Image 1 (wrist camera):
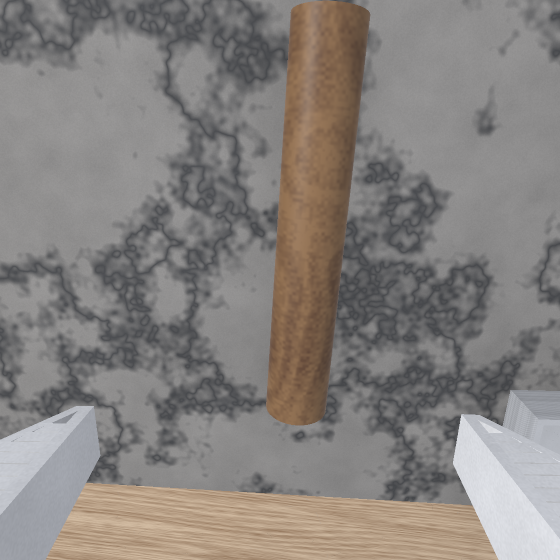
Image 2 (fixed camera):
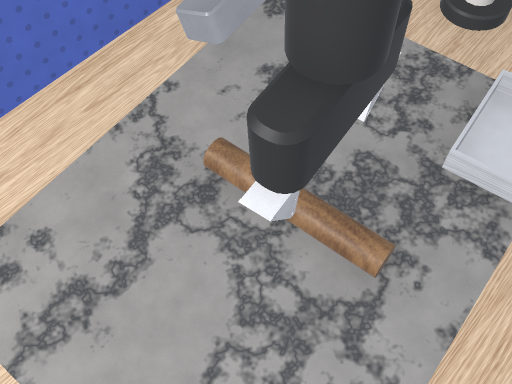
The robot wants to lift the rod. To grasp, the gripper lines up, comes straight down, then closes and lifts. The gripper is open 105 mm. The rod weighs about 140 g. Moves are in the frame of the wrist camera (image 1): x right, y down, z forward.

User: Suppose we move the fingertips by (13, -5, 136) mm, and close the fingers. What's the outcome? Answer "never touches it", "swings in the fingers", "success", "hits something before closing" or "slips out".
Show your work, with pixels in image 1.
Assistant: Open fingertips: (214, 344) and (384, 347)
Their height above the table: 12 mm
Way in: clear.
The fingers overlap it by 26 mm from their tips.
Width at the pads: 37 mm
Once gripped, the pads press on it head-on.
Weight: about 140 g
Center of mass: (310, 238), 69 mm horizontally from the middle of where it's gripped
The pads can hold that.
Answer: success

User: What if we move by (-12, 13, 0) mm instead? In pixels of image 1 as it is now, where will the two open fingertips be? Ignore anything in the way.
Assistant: (57, 477) and (417, 484)

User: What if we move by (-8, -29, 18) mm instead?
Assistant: (97, 325) and (411, 332)
